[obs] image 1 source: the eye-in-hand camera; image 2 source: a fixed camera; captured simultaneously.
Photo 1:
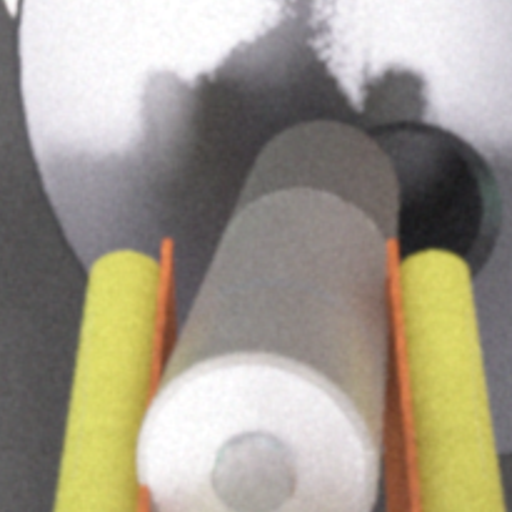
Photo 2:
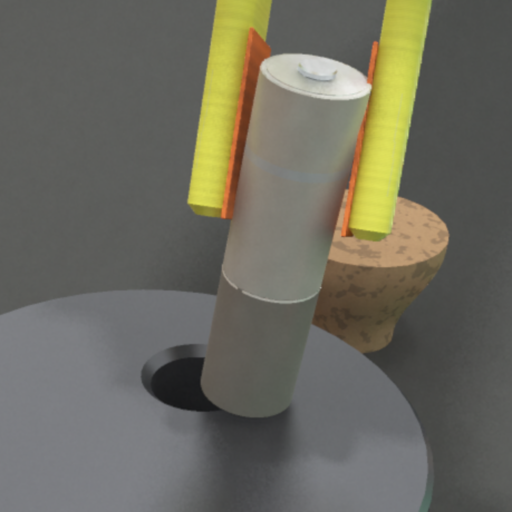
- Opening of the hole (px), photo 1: [406, 214]
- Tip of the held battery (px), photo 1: [323, 192]
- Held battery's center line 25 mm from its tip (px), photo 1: [304, 269]
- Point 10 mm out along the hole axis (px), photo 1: [414, 243]
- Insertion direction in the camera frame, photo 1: [0.00, -0.13, 0.99]
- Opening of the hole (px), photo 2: [199, 376]
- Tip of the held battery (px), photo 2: [246, 389]
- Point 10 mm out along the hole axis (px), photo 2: [201, 334]
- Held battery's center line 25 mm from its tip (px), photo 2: [270, 282]
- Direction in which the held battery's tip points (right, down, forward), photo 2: [-0.15, 0.79, 0.59]
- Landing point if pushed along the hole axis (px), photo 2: [246, 393]
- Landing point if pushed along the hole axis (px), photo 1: [323, 190]
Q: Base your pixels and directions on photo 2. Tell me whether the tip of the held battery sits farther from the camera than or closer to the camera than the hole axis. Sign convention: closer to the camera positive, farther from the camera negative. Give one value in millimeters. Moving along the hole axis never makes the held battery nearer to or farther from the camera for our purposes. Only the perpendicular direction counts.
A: 5.0
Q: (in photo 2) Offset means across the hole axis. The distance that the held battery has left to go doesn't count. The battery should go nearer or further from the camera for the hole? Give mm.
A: Further, 5.0 mm.
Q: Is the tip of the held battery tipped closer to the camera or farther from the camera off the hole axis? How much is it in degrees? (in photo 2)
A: 1° farther
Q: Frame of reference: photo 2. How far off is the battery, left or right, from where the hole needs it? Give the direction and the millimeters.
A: 9.4 mm right
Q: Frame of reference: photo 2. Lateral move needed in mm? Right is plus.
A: -9.4 mm
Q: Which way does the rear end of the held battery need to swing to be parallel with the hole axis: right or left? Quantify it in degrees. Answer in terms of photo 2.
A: 6° left
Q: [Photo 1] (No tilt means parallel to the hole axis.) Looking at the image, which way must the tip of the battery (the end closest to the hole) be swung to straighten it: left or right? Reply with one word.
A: left
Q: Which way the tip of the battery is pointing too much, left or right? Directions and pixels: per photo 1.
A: It points too much to the right.
